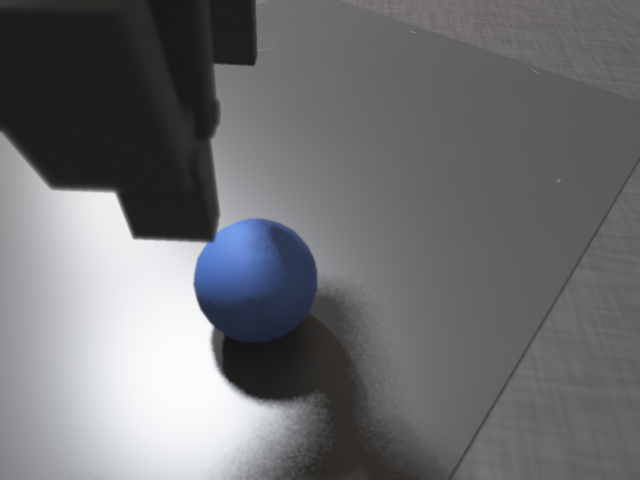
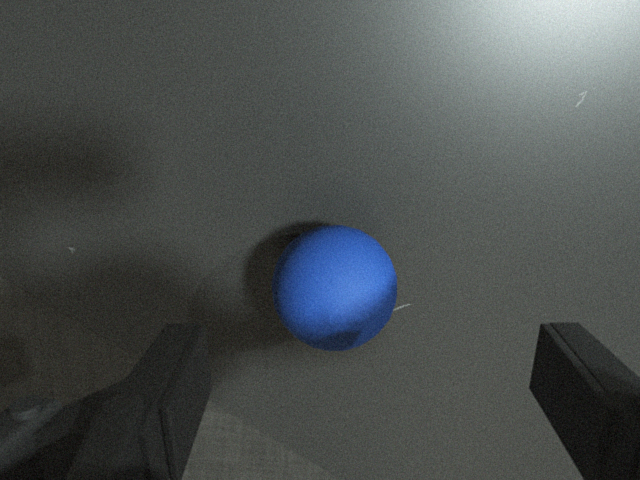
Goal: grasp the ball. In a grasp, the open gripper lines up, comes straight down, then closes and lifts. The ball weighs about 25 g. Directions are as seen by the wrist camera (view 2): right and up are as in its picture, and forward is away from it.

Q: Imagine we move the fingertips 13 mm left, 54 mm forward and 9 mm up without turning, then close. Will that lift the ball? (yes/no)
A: yes

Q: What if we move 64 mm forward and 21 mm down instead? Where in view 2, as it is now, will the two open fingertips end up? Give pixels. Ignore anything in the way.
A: (249, 373) and (455, 373)

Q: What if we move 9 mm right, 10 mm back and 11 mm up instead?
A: (240, 317) and (596, 316)

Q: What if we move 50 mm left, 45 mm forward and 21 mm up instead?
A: (85, 258) and (315, 257)

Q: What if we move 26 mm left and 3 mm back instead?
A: (91, 359) and (423, 359)
